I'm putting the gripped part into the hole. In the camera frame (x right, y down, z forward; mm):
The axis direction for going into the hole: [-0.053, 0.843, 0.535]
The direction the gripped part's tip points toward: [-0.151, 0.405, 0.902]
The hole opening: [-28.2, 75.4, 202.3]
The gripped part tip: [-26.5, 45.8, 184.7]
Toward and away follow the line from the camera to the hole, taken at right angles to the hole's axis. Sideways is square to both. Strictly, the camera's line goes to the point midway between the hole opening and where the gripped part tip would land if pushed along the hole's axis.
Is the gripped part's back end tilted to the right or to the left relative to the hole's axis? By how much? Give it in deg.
Right, 2 degrees
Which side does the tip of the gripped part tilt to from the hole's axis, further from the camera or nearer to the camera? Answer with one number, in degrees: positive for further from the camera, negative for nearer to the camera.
34
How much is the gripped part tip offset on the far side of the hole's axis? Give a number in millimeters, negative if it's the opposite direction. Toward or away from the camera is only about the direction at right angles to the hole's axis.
1.0
